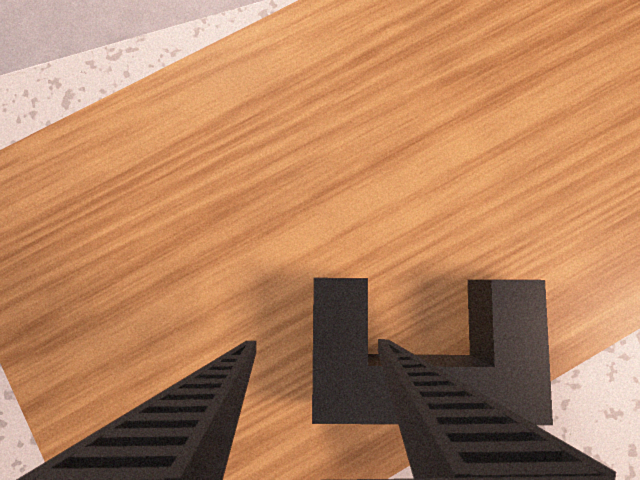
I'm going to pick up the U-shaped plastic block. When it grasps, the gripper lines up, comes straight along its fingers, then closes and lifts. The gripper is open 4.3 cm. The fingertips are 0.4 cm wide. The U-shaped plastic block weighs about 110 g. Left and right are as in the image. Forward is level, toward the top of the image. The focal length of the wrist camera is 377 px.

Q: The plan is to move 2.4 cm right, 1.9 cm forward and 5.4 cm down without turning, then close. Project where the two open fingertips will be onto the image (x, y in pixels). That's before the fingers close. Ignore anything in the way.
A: (321, 289) and (406, 288)

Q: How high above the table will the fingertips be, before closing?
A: 0.7 cm

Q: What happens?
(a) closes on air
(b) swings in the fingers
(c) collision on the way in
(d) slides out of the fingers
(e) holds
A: c

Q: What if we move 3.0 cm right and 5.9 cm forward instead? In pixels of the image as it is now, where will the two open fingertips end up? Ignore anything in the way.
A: (341, 183) and (456, 182)

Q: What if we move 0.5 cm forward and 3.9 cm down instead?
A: (270, 320) and (363, 319)

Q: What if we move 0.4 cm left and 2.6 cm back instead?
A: (244, 424) and (368, 422)
